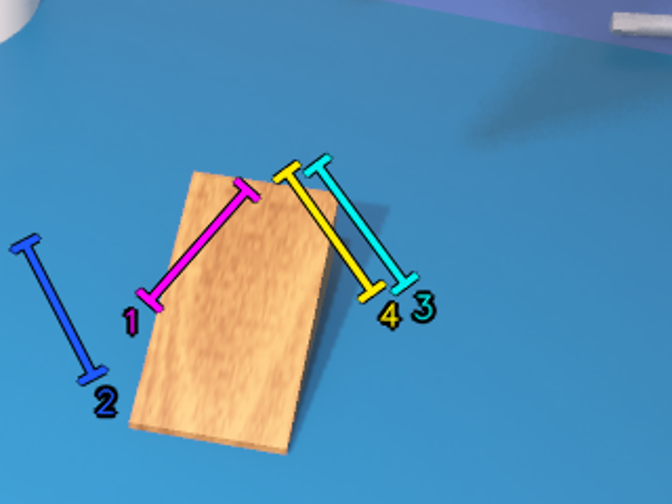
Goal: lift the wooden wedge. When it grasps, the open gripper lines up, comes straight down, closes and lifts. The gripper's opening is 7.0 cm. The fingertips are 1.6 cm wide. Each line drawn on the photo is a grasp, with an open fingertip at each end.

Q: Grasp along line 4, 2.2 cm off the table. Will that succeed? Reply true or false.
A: false
